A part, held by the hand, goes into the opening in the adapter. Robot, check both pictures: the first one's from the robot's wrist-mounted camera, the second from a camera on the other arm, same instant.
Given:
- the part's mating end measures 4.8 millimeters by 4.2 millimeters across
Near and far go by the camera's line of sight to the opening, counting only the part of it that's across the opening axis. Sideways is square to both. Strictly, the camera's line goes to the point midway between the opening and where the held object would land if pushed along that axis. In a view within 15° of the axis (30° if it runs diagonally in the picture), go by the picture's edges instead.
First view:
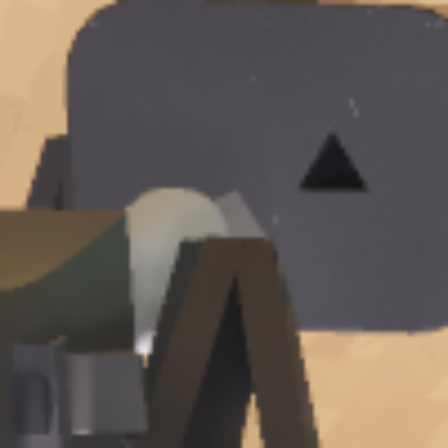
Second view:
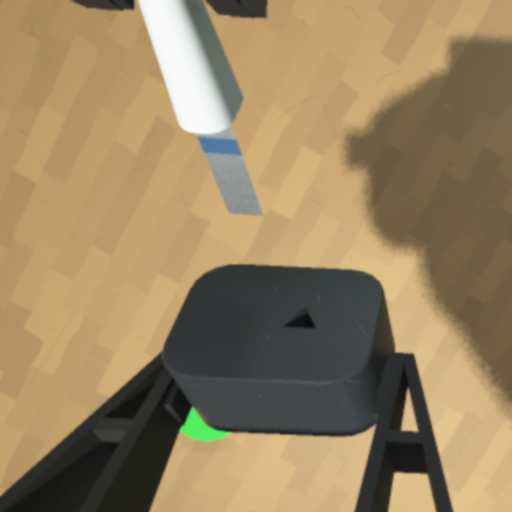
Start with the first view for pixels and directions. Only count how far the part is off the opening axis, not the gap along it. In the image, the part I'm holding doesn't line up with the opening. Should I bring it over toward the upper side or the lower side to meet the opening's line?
upper
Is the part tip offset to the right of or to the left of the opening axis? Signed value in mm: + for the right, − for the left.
-1
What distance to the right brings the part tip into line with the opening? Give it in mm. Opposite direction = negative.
1
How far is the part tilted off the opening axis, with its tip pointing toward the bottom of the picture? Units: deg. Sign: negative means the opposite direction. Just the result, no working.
-3
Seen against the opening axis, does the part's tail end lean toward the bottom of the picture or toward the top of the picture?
Down
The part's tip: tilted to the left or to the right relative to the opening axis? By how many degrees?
Left, 2°
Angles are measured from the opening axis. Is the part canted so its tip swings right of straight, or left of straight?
Left
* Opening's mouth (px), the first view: x=332, y=169
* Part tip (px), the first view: x=239, y=228
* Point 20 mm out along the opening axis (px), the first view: x=264, y=190
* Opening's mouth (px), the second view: x=301, y=319
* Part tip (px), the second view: x=249, y=208
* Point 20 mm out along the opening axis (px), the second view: x=267, y=227
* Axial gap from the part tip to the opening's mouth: 25 mm
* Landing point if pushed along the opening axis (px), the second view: x=295, y=329
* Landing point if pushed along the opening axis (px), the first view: x=328, y=196
